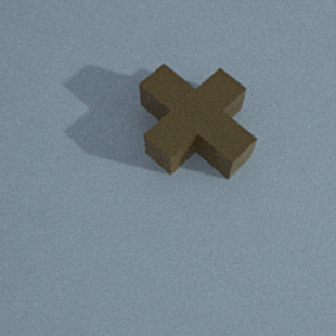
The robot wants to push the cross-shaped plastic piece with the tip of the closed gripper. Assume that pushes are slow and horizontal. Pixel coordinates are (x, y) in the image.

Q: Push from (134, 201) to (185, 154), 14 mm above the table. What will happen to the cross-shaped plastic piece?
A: It slides, and turns counterclockwise by about 5° (seen from above).
